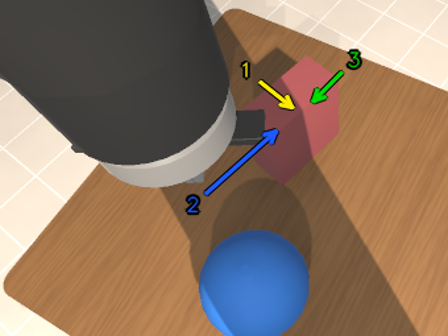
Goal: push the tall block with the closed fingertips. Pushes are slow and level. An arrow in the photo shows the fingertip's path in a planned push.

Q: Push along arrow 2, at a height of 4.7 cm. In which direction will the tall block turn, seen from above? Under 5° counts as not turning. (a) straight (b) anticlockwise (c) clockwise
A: a
